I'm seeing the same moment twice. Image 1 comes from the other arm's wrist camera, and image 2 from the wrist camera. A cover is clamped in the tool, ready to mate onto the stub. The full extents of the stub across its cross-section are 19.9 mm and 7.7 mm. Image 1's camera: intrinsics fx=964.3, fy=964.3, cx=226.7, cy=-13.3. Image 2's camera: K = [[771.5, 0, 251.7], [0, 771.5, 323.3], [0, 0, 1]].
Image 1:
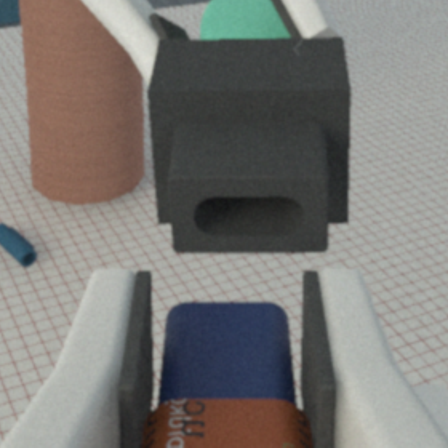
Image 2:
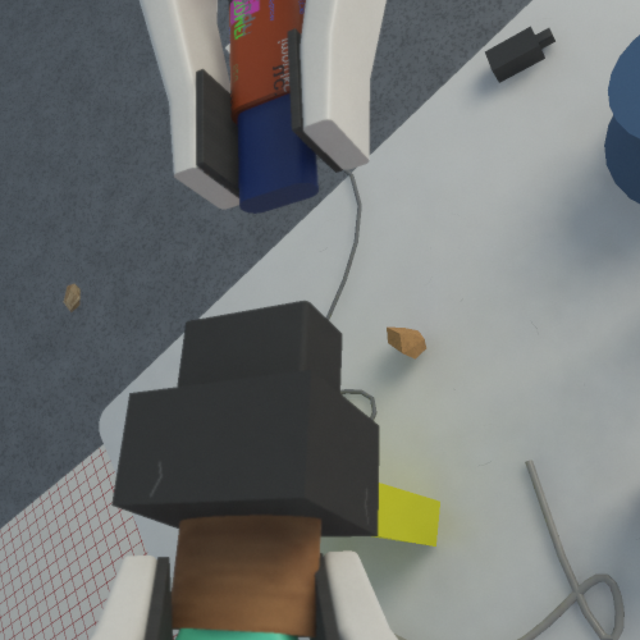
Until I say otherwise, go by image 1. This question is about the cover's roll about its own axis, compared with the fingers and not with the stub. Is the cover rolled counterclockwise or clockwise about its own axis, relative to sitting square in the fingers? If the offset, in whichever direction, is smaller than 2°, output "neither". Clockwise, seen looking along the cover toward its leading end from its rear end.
counterclockwise

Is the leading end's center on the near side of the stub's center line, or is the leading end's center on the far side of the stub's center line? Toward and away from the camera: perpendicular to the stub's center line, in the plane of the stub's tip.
near side

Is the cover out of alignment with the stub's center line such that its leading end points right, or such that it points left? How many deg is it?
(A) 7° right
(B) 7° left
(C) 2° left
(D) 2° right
C

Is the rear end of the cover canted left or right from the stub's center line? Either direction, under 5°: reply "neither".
neither

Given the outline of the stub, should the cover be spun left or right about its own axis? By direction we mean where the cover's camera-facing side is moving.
right

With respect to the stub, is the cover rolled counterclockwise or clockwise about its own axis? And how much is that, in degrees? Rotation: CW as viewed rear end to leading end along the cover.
clockwise, 2°

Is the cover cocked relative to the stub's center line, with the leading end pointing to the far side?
yes

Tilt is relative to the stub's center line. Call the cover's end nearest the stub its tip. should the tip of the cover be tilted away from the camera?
no

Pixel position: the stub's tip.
(227, 322)

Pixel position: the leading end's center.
(249, 216)

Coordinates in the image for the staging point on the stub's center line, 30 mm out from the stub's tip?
(227, 225)

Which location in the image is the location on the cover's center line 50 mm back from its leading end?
(252, 84)

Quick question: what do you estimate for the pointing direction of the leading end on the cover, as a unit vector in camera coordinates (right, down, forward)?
[-0.04, 0.41, -0.91]

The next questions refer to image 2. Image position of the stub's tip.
(278, 198)

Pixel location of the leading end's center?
(263, 327)

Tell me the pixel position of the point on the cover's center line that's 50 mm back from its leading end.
(243, 563)

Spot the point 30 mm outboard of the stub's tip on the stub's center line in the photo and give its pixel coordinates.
(283, 321)

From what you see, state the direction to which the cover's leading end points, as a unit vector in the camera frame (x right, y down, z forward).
[0.08, -0.90, 0.42]

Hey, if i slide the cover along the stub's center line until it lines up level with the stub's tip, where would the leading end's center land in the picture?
(259, 201)

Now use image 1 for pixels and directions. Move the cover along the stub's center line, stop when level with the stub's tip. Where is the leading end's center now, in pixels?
(253, 315)
